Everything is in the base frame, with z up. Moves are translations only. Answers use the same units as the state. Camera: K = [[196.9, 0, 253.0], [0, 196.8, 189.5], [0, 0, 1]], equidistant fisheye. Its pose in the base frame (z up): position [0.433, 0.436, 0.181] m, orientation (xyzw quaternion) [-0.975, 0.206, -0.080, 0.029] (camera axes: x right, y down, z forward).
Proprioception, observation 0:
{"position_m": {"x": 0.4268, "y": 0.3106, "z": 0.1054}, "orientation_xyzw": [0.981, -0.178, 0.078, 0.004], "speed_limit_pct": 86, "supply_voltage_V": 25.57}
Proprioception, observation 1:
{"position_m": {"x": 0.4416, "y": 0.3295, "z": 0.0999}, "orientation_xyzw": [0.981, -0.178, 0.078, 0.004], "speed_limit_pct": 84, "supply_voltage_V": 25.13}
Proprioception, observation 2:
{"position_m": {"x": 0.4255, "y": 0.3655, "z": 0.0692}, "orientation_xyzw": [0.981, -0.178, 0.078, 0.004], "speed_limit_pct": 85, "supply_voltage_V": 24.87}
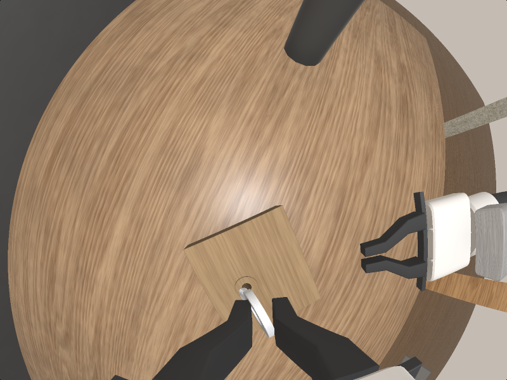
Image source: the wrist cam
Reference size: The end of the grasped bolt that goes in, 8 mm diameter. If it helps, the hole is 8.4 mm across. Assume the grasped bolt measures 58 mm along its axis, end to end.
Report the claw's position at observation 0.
{"x": 0.4268, "y": 0.3106, "z": 0.1054}

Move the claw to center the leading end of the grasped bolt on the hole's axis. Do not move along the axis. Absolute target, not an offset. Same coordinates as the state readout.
{"x": 0.4294, "y": 0.3662, "z": 0.0692}

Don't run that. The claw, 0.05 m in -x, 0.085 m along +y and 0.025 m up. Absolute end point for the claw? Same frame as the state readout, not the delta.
{"x": 0.3755, "y": 0.4505, "z": 0.0942}
